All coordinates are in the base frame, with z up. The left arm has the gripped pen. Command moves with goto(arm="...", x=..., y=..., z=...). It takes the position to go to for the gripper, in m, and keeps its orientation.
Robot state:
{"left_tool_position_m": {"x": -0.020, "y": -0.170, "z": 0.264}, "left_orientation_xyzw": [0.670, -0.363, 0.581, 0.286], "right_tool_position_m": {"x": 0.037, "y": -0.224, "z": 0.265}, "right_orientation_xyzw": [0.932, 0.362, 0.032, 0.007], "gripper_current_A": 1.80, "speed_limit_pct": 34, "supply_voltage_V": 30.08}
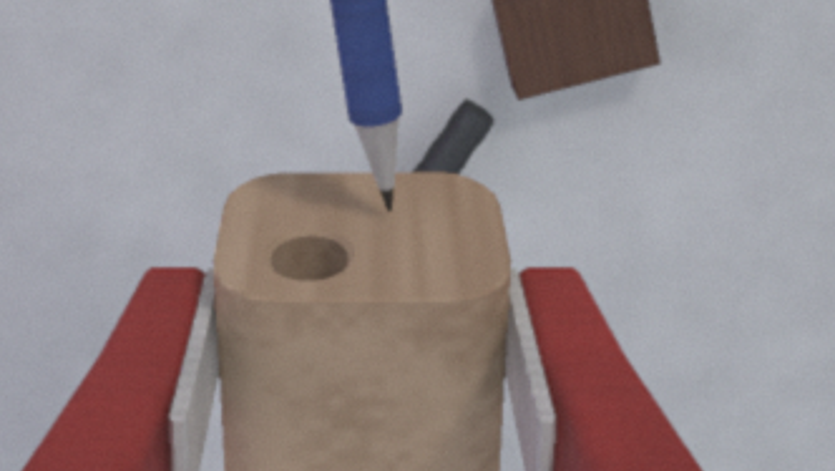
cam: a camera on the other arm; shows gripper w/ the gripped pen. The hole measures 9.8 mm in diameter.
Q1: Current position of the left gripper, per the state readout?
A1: {"x": -0.020, "y": -0.170, "z": 0.264}
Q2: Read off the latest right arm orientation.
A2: [0.932, 0.362, 0.032, 0.007]
